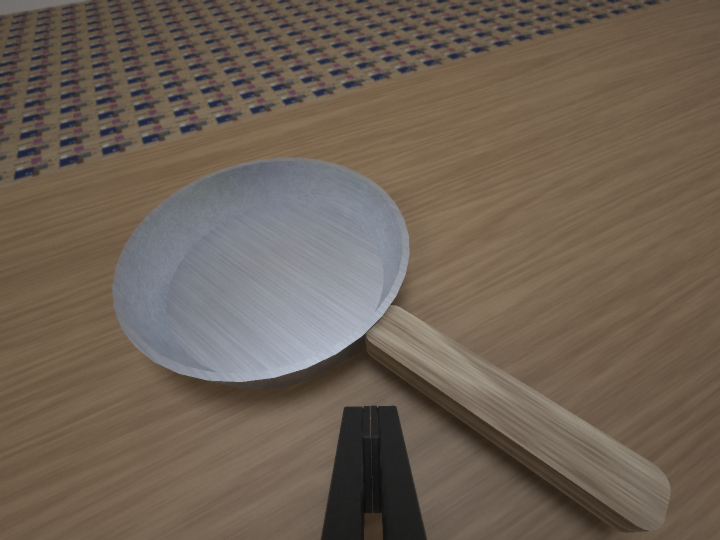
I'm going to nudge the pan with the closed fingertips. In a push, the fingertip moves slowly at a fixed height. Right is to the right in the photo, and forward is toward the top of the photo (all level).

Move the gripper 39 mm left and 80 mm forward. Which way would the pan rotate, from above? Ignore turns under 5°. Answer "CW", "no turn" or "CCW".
no turn

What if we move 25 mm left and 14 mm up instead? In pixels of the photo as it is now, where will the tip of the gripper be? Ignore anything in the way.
(296, 426)

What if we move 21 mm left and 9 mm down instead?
(315, 442)

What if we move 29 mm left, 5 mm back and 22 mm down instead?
(301, 464)

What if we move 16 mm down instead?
(371, 446)

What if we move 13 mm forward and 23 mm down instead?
(370, 418)

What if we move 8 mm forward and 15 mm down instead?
(370, 426)

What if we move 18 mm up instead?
(370, 422)
